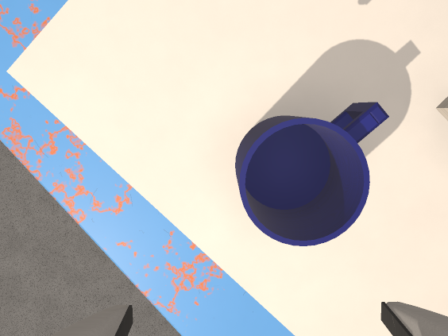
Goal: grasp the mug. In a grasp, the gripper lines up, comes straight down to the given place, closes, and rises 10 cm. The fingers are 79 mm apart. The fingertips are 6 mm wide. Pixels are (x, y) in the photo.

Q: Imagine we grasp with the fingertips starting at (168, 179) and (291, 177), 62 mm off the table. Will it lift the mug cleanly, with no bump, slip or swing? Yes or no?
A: Yes
